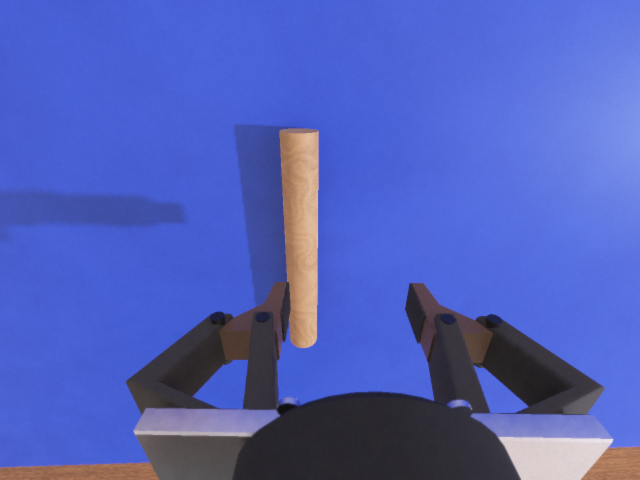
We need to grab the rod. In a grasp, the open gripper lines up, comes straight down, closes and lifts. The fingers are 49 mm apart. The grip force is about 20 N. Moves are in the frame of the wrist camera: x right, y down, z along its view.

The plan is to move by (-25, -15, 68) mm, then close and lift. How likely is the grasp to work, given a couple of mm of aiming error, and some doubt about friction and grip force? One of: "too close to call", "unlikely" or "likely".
likely

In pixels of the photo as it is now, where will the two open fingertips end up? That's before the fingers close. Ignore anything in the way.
(262, 252) and (337, 252)
